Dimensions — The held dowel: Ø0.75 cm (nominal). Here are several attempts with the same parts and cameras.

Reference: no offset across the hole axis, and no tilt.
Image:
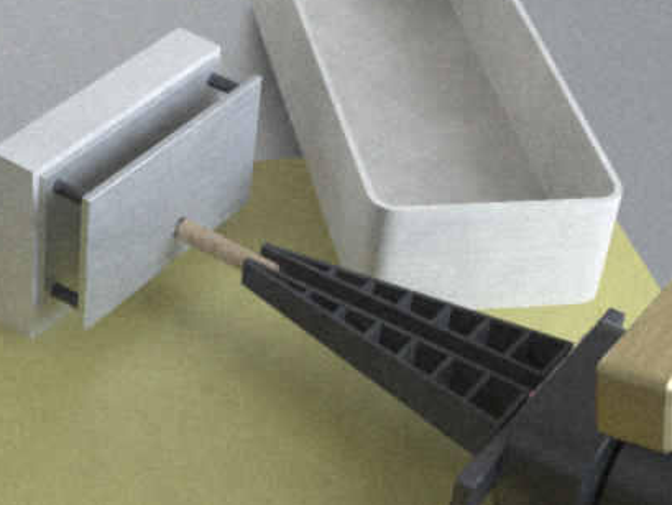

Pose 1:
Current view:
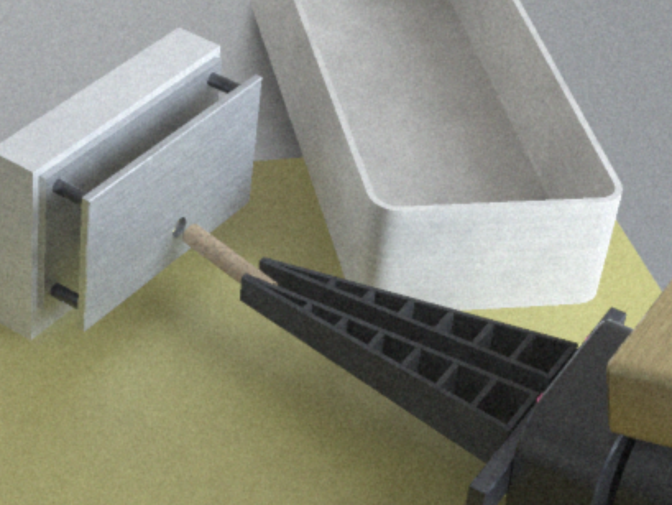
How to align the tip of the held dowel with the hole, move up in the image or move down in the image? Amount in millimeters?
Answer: Up, 0.1 mm

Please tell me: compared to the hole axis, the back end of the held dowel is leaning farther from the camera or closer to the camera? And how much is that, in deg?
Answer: Closer, 2°

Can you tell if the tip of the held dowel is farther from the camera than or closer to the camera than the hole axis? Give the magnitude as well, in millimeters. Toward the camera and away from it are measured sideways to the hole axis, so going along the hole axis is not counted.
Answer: Farther, 0.1 mm
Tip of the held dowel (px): (190, 232)
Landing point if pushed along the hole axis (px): (179, 227)
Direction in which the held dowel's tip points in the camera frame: [-0.73, -0.53, 0.43]

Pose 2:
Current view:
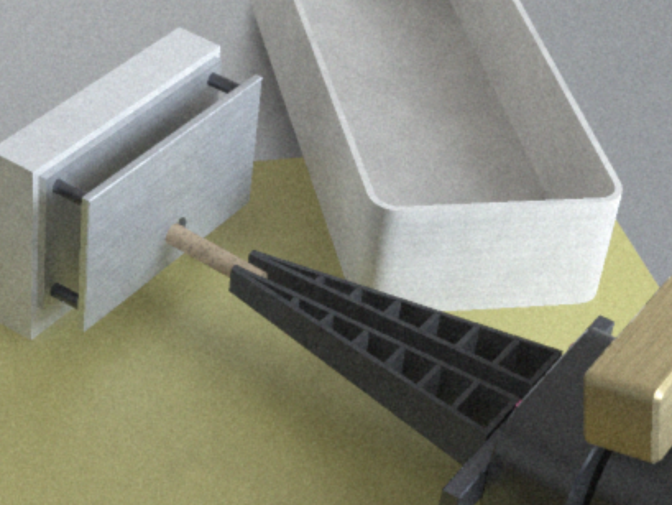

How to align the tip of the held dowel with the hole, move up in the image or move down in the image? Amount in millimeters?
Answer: Up, 2.9 mm

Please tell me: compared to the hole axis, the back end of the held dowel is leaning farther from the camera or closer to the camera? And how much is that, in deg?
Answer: Farther, 1°

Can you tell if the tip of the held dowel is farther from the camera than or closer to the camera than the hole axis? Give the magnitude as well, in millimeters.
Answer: Closer, 3.4 mm
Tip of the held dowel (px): (172, 233)
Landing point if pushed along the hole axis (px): (171, 233)
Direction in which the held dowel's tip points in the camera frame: [-0.81, -0.44, 0.38]

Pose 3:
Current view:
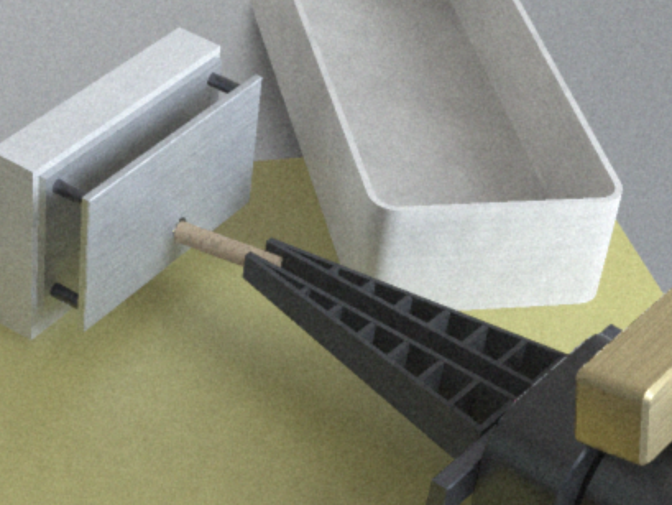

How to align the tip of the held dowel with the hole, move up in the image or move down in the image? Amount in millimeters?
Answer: Up, 1.2 mm

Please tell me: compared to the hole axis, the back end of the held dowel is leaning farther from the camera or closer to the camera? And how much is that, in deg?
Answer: Farther, 6°

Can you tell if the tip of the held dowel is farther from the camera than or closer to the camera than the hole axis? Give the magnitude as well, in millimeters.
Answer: Closer, 1.2 mm
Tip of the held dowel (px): (179, 231)
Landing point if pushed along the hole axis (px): (176, 229)
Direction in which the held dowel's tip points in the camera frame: [-0.90, -0.33, 0.29]

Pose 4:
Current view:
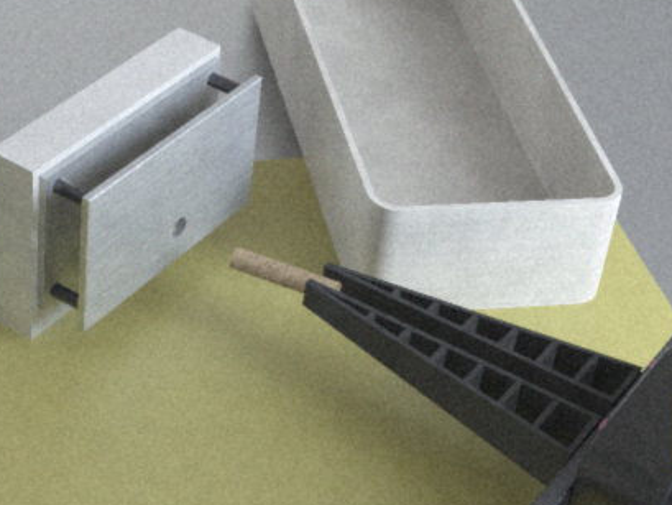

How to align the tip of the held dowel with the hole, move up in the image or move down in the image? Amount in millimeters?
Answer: Up, 0.7 mm

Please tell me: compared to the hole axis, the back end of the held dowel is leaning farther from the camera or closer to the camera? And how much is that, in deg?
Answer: Farther, 8°

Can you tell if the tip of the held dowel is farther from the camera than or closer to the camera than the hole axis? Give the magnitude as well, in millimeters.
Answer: Closer, 1.0 mm
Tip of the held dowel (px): (234, 257)
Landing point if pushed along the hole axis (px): (177, 228)
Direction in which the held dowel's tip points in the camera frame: [-0.91, -0.32, 0.26]

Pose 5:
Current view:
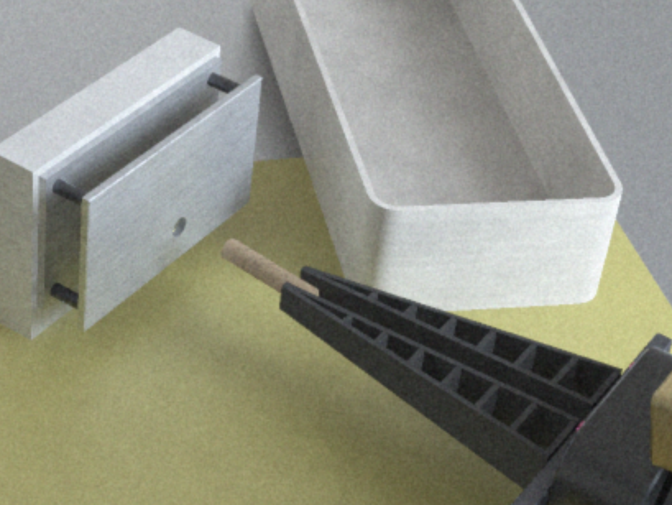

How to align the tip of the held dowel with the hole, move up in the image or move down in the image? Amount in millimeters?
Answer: Down, 1.2 mm

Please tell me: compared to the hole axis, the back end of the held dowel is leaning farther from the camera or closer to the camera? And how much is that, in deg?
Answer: Closer, 8°

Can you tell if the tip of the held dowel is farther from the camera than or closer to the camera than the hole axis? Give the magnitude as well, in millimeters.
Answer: Closer, 1.0 mm
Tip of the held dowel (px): (228, 248)
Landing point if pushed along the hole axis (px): (179, 223)
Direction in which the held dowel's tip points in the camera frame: [-0.74, -0.44, 0.51]

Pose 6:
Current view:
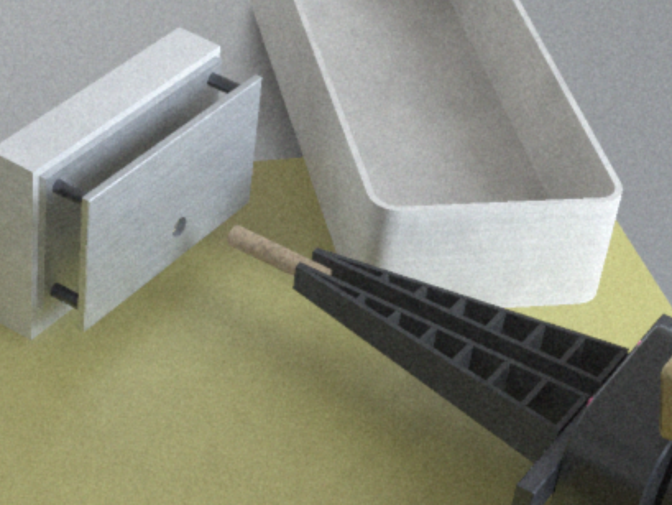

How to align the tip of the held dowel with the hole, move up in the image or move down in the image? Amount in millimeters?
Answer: Down, 5.9 mm

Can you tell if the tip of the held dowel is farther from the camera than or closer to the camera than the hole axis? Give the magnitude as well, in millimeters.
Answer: Farther, 5.5 mm
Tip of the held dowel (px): (233, 235)
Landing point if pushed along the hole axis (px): (193, 215)
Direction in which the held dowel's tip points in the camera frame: [-0.83, -0.40, 0.39]

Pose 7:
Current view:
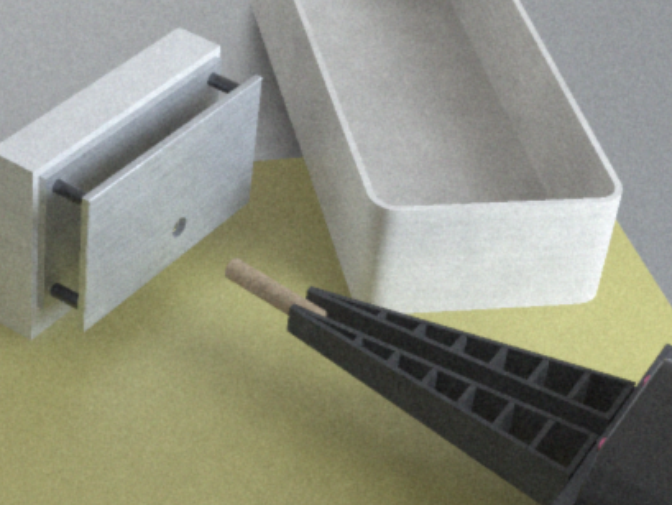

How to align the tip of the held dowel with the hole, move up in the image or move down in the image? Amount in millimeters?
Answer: Up, 4.2 mm

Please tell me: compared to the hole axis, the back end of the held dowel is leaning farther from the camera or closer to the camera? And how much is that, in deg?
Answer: Closer, 4°

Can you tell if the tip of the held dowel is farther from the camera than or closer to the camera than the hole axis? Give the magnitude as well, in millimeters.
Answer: Closer, 6.0 mm
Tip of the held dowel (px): (232, 268)
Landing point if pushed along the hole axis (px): (166, 234)
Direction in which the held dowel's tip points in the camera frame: [-0.77, -0.45, 0.46]
